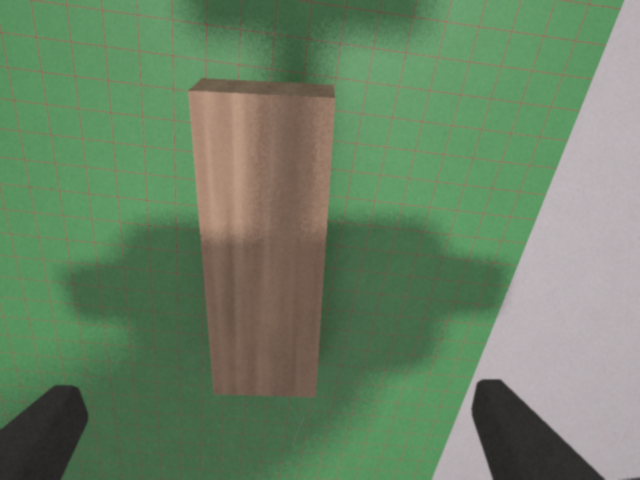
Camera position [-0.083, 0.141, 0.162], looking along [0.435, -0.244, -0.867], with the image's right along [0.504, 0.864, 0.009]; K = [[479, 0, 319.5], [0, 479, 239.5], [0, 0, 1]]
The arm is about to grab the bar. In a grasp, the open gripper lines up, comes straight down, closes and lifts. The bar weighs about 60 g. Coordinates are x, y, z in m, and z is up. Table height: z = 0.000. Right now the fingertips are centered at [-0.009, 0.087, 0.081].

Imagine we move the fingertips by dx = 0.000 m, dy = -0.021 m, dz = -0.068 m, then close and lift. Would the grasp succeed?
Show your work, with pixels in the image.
Open fingertips: [117, 277] and [367, 274]
Their height above the table: 0.013 m
Way in: clear.
The fingers overlap it by 0.006 m from their tips.
Width at the pads: 0.043 m
Once gripped, the pads press on it head-on.
Weight: about 60 g
Center of mass: [265, 258], 0.005 m horizontally from the middle of where it's gripped
The pads can hold that.
Answer: Yes
